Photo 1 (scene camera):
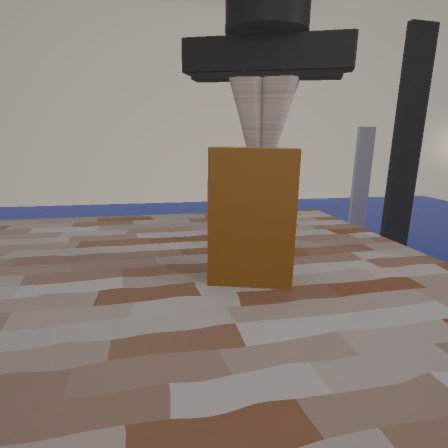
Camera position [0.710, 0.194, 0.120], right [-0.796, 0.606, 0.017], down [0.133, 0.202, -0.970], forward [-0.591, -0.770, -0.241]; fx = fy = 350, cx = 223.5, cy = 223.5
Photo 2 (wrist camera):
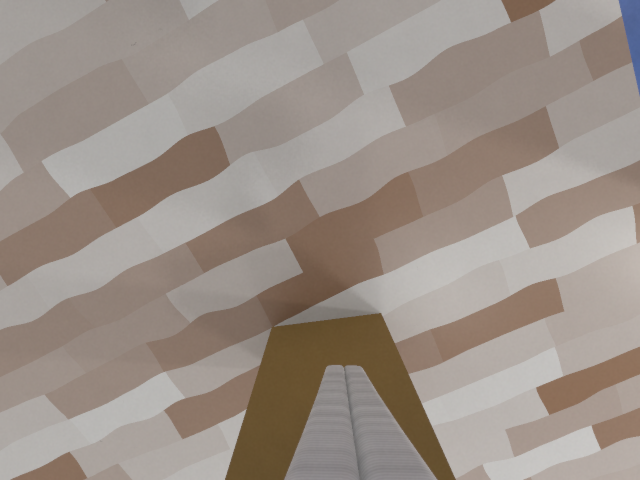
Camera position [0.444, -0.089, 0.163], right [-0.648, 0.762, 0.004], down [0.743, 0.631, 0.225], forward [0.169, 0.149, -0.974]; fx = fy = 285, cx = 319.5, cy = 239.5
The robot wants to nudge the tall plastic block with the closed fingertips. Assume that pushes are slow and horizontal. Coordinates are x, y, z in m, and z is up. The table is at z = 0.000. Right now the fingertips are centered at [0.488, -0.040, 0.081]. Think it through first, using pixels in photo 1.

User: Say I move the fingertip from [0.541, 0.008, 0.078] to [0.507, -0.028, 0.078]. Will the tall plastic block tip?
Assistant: Center of mass: [251, 216]
Path: [252, 197] to [254, 187]
The push is 0.078 m up, and the edge of the base is 0.016 m past the center of mass.
Tipping takes table friction over about 0.2, and most tables have more.
Answer: Yes
